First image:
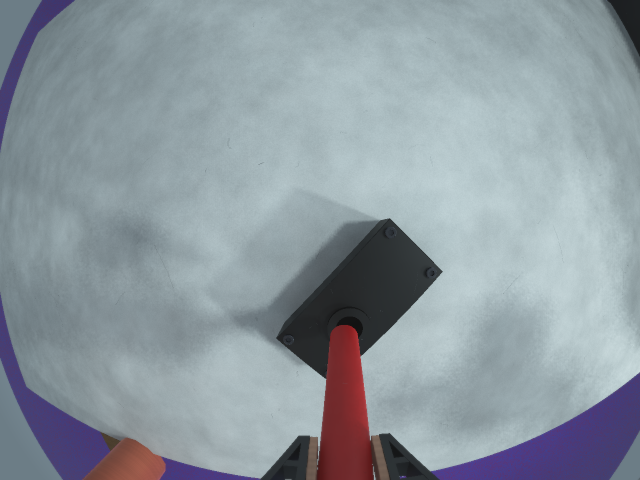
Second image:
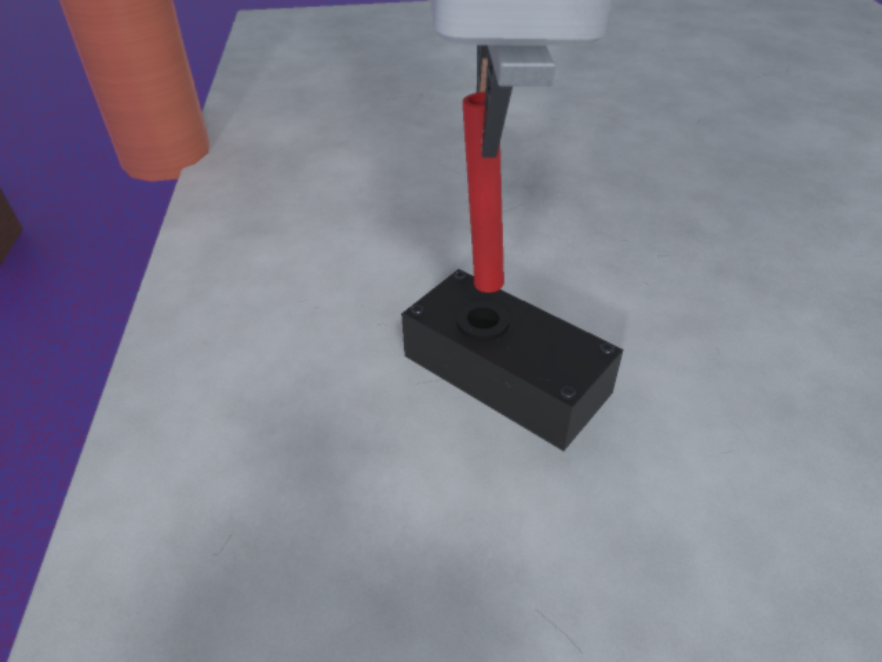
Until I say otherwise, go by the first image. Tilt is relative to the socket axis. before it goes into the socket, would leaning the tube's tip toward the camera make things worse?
yes
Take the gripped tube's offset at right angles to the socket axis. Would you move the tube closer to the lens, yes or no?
No
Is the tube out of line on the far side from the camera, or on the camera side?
On the camera side, 3.1 mm.
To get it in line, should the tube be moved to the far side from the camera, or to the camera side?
To the far side from the camera, 3.1 mm.
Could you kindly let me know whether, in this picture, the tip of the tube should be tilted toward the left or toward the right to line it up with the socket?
The tip should be tilted toward the left.
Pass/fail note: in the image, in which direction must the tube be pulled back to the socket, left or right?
Right
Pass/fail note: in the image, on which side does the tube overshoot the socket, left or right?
Left
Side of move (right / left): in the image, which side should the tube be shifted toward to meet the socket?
Right
